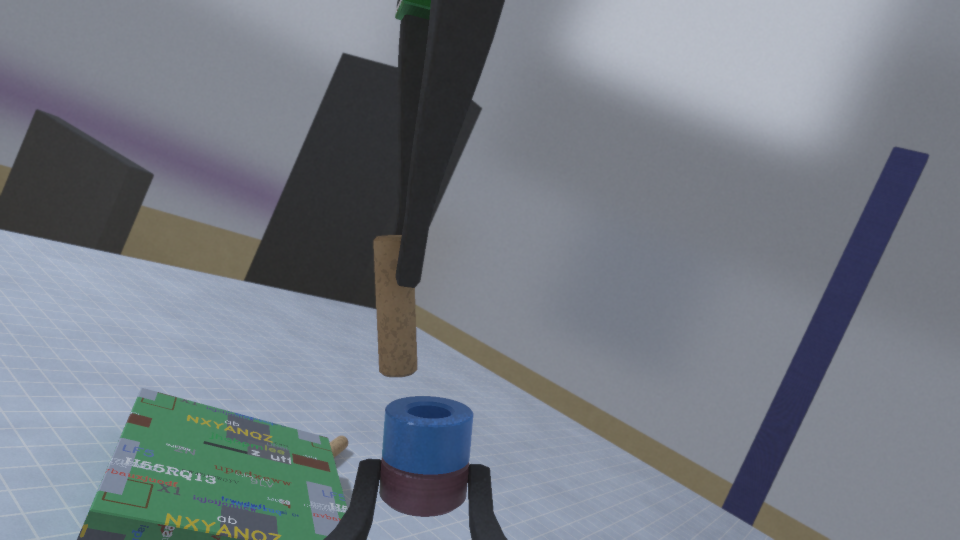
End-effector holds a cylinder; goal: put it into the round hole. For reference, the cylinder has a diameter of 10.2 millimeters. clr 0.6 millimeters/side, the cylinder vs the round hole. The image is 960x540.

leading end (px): (398, 372)
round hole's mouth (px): (429, 409)
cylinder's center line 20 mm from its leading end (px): (395, 299)
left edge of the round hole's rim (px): (407, 408)
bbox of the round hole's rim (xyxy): [407, 402, 451, 417]
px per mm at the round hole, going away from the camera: 1.3
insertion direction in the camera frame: [-0.09, 0.99, 0.10]
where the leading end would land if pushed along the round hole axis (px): (396, 400)
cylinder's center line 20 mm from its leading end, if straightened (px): (403, 299)
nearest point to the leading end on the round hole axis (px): (431, 381)

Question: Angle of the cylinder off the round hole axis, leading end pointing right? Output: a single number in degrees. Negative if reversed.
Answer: 6.2

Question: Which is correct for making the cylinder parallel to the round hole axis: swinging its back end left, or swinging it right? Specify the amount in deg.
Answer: 6.2° right

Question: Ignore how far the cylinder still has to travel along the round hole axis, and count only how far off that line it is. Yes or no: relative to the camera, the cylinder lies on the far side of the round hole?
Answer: Yes

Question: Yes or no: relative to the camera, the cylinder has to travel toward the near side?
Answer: Yes

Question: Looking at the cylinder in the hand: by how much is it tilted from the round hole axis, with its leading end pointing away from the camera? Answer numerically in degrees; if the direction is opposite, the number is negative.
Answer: 1.0
